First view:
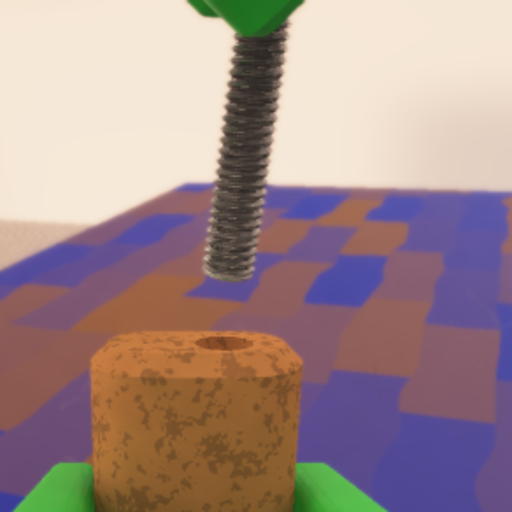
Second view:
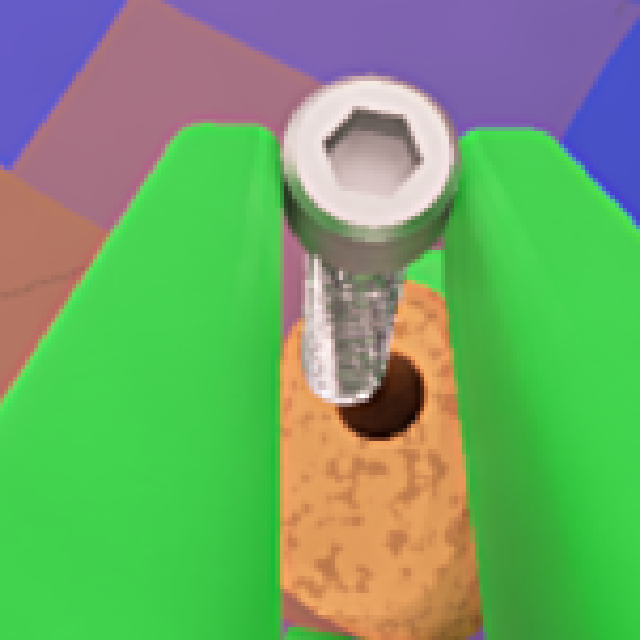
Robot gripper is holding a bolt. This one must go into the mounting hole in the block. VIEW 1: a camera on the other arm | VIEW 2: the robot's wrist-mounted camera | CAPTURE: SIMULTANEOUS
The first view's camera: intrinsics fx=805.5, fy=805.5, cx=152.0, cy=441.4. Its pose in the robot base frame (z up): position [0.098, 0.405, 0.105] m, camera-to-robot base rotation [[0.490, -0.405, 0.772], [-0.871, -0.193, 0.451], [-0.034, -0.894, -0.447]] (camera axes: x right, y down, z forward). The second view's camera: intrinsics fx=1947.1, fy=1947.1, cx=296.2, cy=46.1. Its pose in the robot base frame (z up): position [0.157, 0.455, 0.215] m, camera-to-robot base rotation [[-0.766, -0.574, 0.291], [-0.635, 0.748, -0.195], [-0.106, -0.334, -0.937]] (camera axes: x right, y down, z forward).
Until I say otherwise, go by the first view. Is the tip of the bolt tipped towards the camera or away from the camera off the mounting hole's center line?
Away
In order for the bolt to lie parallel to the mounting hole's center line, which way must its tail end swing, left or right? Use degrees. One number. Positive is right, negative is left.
-6
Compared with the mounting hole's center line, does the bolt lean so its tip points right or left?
Left
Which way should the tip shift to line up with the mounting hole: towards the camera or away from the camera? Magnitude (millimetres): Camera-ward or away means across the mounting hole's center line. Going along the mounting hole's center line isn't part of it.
Towards, 1.4 mm
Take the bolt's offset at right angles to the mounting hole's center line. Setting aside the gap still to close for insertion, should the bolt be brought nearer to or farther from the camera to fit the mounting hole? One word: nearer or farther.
nearer
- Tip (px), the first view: (227, 273)
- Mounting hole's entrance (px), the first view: (224, 343)
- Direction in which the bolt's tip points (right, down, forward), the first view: [-0.09, 0.84, 0.54]
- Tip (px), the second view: (342, 363)
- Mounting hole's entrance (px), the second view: (379, 394)
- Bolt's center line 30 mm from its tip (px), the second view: (364, 211)
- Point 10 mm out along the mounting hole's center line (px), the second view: (356, 362)
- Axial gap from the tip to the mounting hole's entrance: 7.9 mm
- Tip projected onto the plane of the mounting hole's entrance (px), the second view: (361, 388)
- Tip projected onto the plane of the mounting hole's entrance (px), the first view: (225, 340)
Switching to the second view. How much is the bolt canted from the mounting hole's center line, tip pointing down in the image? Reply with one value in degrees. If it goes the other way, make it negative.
3
